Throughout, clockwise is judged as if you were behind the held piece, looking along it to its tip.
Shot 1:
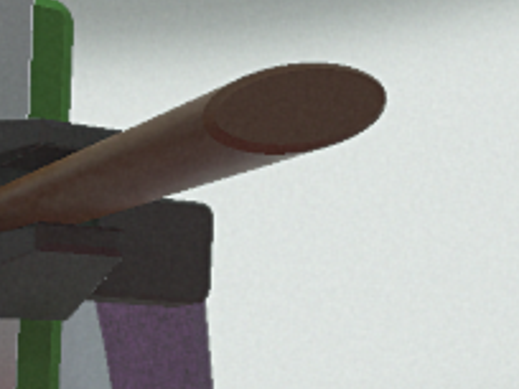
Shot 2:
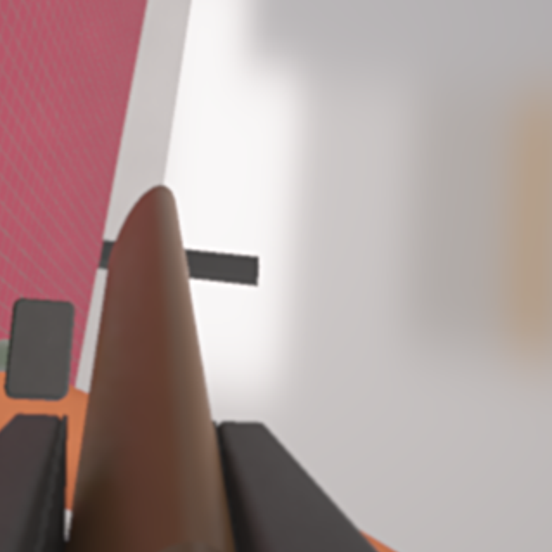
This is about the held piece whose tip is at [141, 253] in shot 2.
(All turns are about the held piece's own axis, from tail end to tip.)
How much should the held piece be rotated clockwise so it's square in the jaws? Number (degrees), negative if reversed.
-16
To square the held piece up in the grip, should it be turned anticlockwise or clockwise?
Anticlockwise
